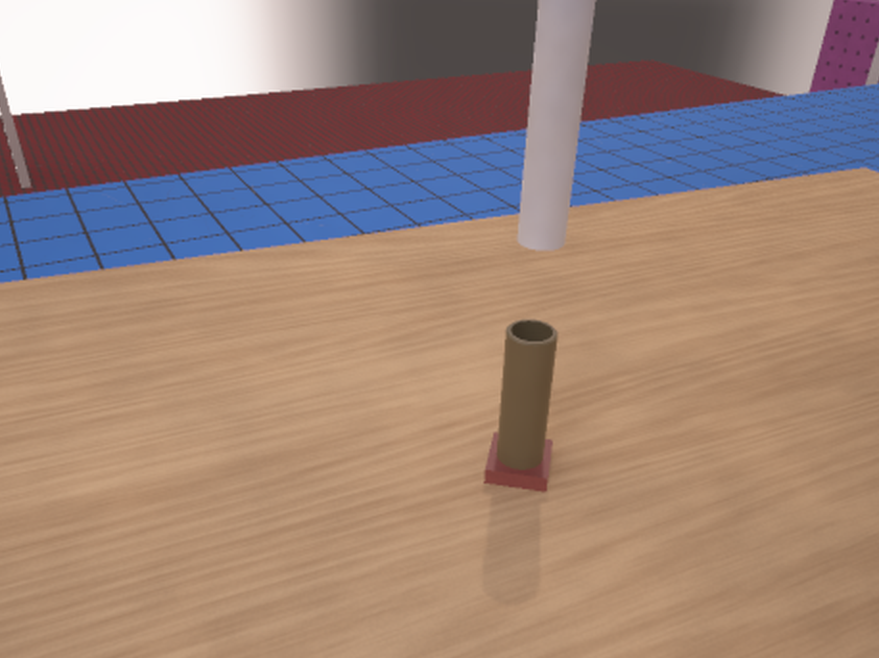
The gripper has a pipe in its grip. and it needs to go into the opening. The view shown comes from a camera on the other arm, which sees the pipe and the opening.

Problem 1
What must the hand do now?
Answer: Shift the pipe 11 mm to the far side. Then guide it straight in.
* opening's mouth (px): [532, 331]
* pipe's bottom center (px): [540, 240]
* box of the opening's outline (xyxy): [510, 320, 553, 341]
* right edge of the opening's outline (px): [553, 333]
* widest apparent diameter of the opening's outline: 42 px
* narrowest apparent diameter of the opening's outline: 21 px
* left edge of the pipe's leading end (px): [517, 238]
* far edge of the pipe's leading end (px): [541, 231]
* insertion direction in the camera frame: [-0.04, 0.85, 0.52]
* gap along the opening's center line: 28 mm
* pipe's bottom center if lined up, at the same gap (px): [542, 222]
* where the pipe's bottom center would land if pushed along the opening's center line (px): [529, 353]
